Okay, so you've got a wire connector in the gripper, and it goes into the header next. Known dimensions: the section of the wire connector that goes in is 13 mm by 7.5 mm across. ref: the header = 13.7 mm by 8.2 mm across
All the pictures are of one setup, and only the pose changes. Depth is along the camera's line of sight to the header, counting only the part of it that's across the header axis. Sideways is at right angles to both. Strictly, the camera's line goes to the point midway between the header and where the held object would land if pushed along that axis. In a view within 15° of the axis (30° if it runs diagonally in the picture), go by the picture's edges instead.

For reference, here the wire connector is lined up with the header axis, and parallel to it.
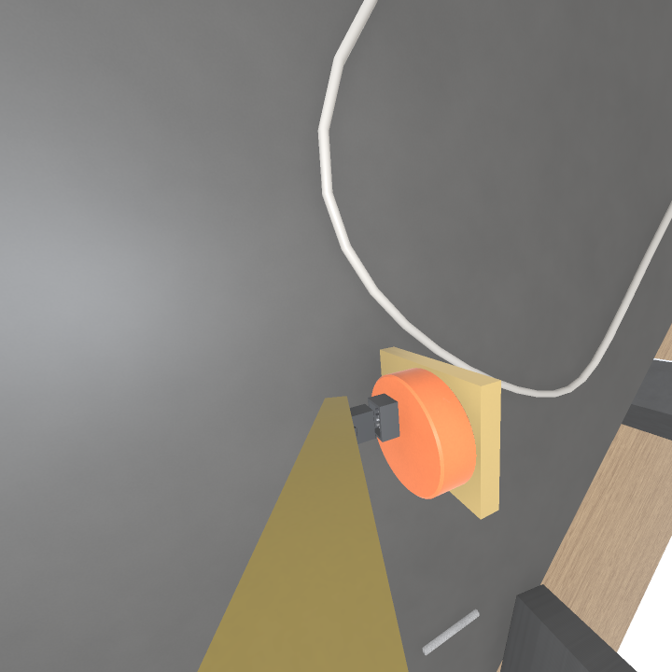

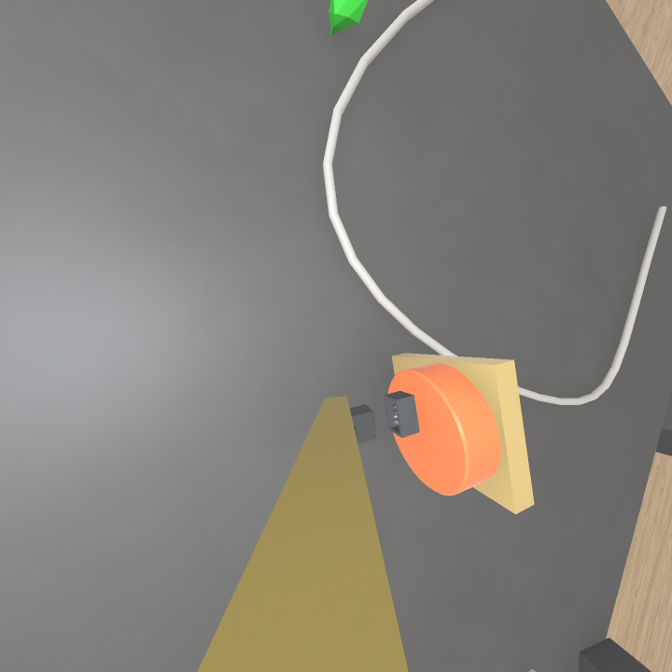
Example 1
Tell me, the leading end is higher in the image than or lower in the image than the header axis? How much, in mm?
0 mm
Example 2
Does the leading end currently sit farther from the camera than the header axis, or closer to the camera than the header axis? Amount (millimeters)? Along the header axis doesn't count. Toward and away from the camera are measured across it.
farther, 3 mm
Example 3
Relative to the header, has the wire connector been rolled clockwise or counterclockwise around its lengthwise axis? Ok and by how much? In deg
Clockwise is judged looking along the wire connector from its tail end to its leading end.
clockwise, 10 degrees
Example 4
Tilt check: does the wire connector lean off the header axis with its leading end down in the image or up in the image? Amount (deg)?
down, 1 degree
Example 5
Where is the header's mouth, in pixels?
[392, 415]
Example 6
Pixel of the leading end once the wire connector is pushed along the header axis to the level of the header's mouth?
[389, 415]

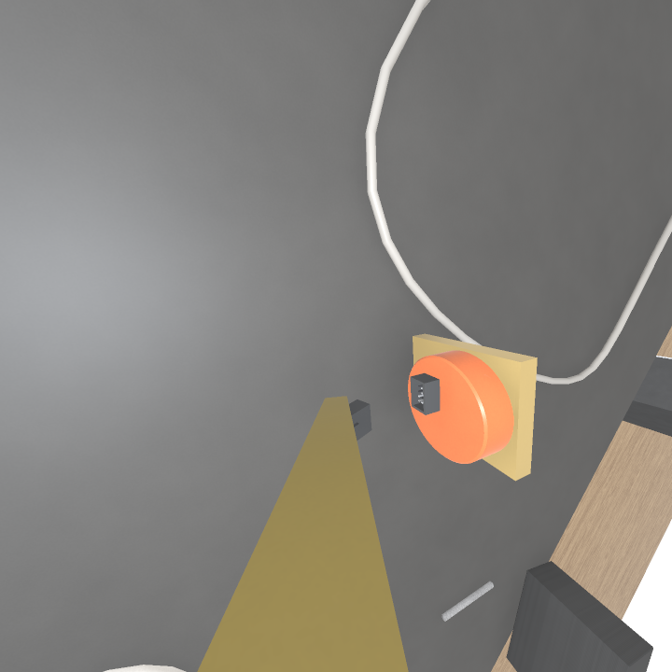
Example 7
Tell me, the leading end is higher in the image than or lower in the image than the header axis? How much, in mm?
lower, 2 mm
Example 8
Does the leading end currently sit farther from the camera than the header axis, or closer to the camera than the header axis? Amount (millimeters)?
farther, 1 mm
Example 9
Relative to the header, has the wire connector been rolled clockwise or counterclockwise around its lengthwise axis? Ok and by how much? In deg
clockwise, 2 degrees
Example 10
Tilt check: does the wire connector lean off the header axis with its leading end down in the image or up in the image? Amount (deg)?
up, 12 degrees
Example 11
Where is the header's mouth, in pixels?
[417, 395]
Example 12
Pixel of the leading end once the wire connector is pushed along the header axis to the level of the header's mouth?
[417, 398]

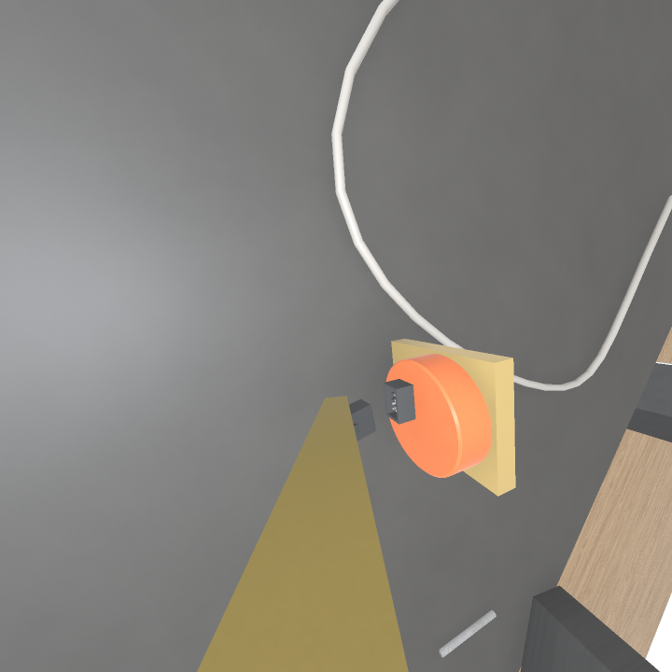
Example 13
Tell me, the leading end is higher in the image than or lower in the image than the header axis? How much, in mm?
lower, 2 mm
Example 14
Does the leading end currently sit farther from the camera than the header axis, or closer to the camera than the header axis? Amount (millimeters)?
farther, 1 mm
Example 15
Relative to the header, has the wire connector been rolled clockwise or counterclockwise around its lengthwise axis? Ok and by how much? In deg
clockwise, 2 degrees
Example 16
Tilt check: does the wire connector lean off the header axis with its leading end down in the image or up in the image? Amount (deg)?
up, 9 degrees
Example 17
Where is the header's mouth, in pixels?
[390, 402]
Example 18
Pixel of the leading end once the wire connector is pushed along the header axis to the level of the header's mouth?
[391, 407]

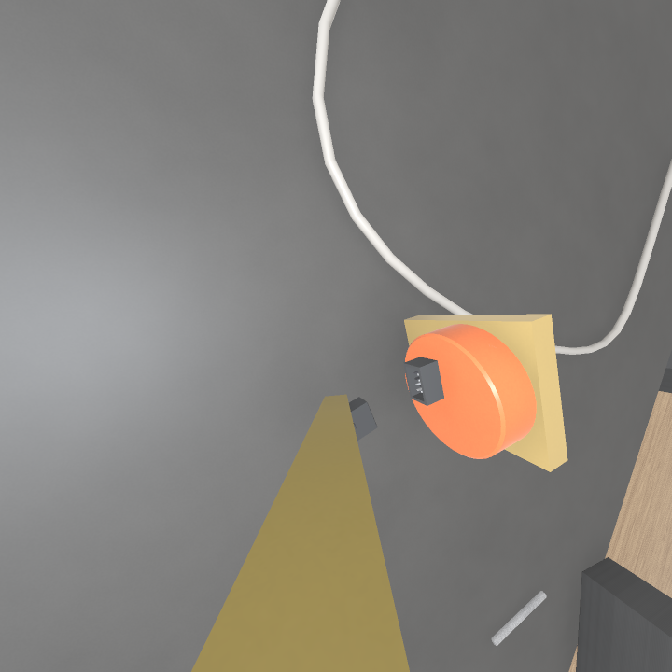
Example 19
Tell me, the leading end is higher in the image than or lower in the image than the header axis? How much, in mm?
lower, 3 mm
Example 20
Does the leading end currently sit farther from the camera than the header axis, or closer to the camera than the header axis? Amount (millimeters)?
farther, 14 mm
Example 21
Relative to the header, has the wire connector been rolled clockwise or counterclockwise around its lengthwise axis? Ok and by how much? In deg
clockwise, 1 degree
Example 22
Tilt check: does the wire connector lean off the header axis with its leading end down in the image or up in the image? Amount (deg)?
up, 8 degrees
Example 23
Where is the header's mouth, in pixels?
[414, 383]
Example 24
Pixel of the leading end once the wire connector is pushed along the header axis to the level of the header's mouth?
[403, 396]

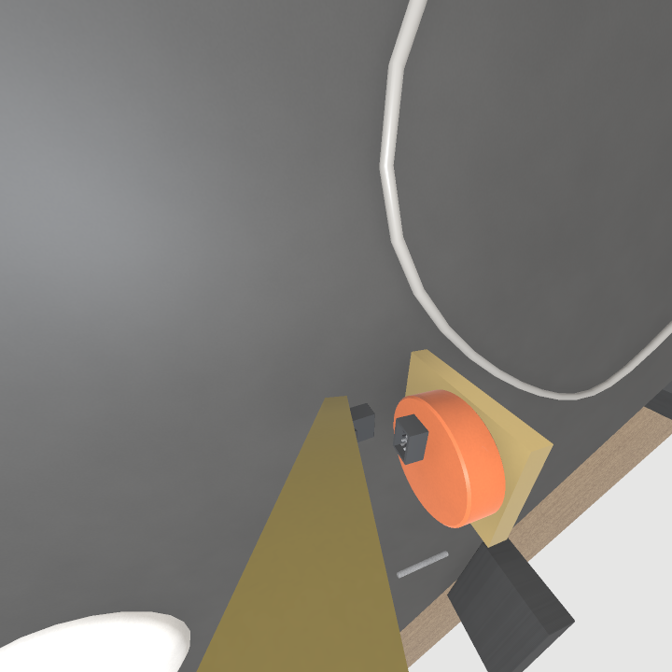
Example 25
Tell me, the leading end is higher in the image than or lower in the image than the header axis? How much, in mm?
higher, 11 mm
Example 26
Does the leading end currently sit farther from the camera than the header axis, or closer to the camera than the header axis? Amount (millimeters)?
farther, 1 mm
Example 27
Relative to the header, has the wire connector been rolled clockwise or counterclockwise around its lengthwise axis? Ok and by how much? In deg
0 degrees
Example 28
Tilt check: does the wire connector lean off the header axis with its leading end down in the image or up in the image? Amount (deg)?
up, 4 degrees
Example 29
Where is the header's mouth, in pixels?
[400, 441]
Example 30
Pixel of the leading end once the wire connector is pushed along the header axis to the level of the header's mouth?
[391, 414]

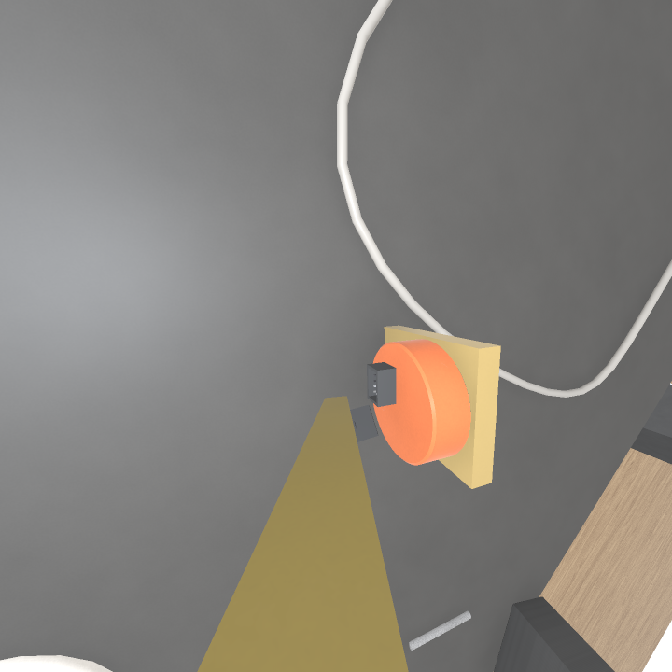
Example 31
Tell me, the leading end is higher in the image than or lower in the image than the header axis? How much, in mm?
lower, 15 mm
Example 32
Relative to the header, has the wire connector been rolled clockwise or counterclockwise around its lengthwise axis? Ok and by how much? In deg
counterclockwise, 31 degrees
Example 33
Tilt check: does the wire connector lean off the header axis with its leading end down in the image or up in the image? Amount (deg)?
up, 5 degrees
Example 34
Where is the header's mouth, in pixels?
[372, 385]
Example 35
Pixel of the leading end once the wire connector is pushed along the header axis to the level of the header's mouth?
[375, 419]

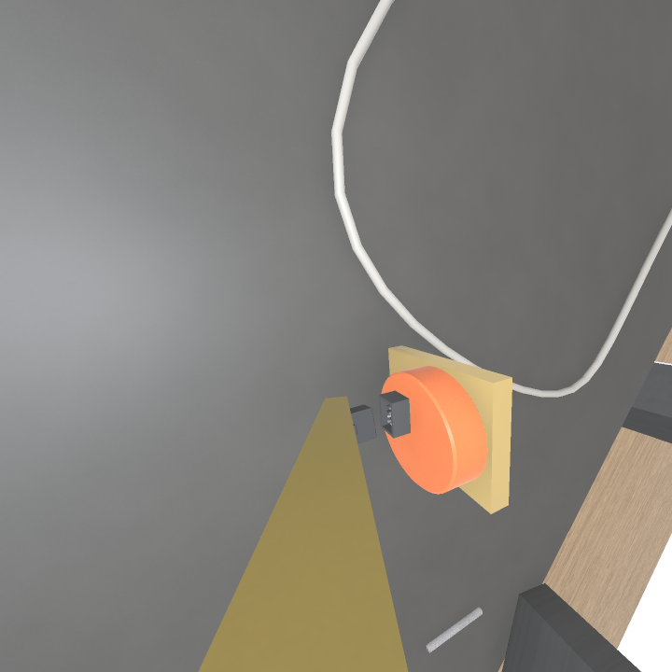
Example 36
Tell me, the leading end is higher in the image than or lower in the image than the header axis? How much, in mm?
0 mm
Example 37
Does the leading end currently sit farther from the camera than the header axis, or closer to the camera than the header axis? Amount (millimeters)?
0 mm
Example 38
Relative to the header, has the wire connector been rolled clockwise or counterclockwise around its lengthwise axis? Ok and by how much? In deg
counterclockwise, 12 degrees
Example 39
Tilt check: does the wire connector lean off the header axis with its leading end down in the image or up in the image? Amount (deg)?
0 degrees
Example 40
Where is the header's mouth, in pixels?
[386, 416]
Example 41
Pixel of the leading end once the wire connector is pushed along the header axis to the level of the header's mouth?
[386, 416]
